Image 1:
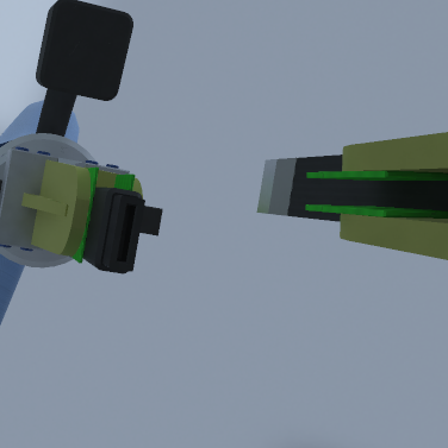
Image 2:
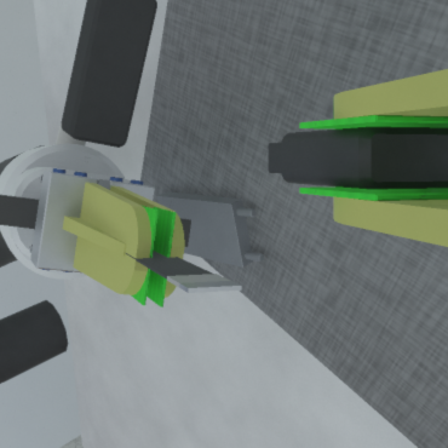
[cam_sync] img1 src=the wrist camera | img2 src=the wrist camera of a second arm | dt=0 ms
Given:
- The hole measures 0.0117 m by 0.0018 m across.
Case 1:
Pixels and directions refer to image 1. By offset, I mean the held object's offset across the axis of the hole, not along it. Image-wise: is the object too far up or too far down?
Too far up

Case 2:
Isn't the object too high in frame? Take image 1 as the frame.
Yes

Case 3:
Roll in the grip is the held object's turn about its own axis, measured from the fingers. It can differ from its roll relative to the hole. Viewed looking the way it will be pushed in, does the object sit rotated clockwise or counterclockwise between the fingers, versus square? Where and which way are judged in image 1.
clockwise

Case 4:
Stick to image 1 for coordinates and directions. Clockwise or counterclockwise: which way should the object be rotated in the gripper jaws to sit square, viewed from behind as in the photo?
Counterclockwise

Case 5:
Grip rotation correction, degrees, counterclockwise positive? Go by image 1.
+8°

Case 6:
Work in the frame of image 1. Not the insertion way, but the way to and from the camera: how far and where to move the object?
24.7 mm closer to the camera

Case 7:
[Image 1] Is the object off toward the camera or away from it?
away

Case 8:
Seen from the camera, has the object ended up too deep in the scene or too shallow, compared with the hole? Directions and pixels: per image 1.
Too deep
